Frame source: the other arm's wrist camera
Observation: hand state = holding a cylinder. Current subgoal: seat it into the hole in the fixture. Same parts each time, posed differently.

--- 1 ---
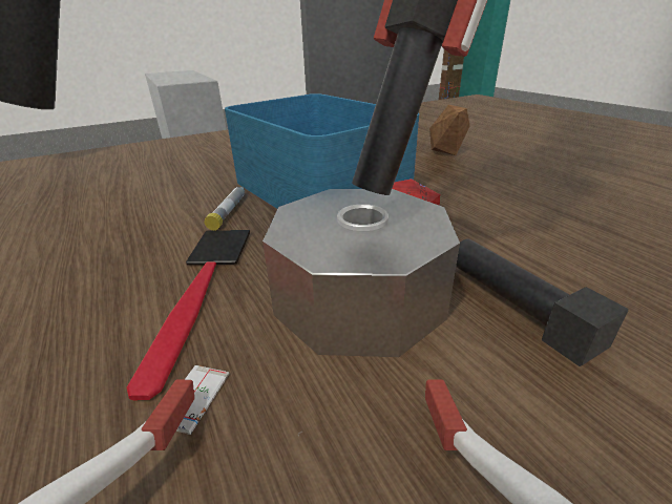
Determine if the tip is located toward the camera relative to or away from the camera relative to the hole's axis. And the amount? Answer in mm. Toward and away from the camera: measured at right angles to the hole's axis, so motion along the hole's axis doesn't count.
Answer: Toward, 8.7 mm
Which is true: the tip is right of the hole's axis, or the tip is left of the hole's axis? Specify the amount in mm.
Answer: Right, 3.4 mm
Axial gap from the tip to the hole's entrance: 16.3 mm

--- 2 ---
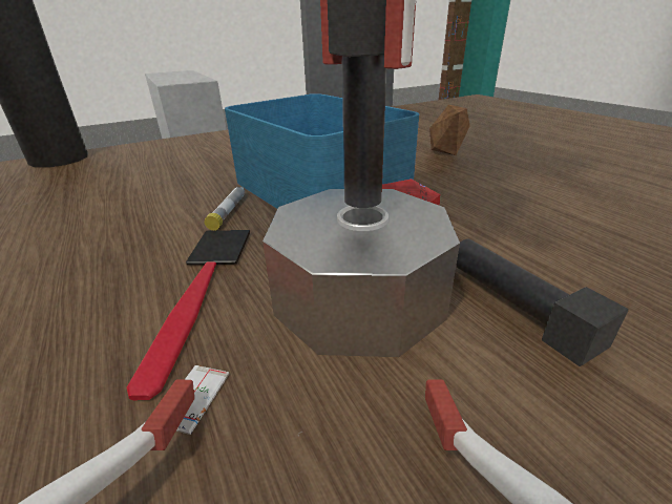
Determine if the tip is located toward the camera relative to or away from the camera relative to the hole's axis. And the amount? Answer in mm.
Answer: 0.0 mm
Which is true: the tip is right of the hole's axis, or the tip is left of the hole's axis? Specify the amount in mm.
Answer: 0.0 mm
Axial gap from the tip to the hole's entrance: 7.1 mm

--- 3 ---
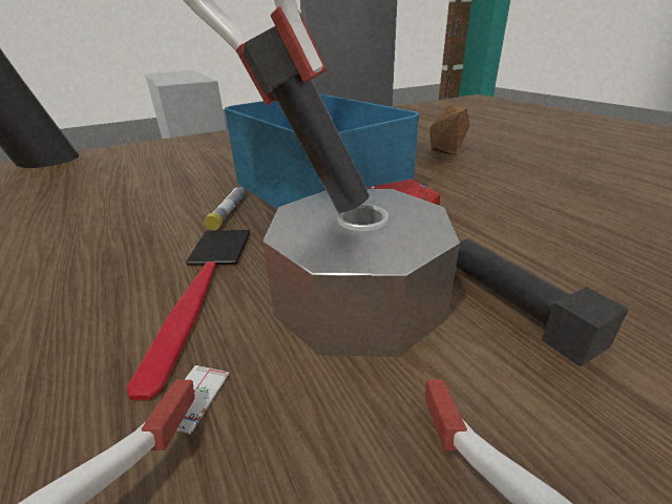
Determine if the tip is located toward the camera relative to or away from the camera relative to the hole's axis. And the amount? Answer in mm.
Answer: Away, 4.2 mm
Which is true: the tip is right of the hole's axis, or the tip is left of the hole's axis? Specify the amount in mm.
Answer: Left, 4.6 mm
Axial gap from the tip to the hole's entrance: 3.9 mm
